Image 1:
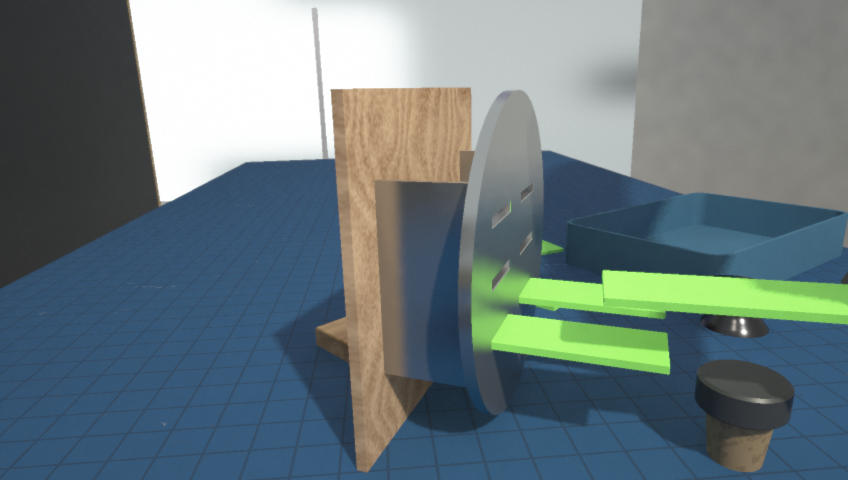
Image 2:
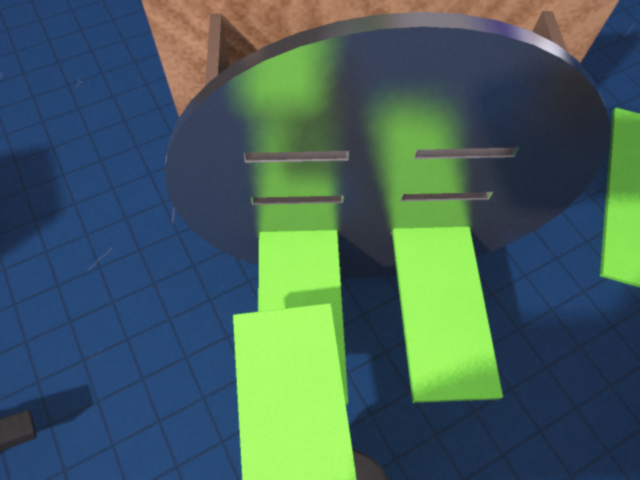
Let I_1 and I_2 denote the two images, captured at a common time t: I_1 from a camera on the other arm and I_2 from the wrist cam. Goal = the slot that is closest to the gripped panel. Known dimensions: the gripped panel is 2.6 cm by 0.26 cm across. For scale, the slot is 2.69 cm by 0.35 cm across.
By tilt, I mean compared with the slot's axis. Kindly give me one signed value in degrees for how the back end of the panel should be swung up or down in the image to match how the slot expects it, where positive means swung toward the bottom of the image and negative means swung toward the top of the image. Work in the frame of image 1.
+2°
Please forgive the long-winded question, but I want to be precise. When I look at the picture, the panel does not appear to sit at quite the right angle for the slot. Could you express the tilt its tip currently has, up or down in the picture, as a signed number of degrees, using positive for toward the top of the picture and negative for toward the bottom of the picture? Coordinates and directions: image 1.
-2°
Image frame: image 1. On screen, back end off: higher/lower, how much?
Higher, 2°
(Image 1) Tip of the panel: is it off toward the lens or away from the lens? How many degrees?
Toward the lens, 5°
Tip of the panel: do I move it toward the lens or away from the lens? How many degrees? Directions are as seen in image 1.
Away from the lens, 5°
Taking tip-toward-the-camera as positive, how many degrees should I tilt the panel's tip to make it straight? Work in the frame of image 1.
-5 degrees
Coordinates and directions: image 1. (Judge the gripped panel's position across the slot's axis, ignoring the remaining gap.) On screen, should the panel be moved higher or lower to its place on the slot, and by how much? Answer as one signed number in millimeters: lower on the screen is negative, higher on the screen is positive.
+1.1 mm
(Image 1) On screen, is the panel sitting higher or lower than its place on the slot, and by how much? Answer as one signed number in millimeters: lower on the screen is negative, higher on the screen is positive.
-1.1 mm
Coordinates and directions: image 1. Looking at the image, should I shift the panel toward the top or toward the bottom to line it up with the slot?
Shift it toward the top of the image.
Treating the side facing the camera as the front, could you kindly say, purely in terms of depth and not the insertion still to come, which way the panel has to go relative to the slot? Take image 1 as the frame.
Toward the back
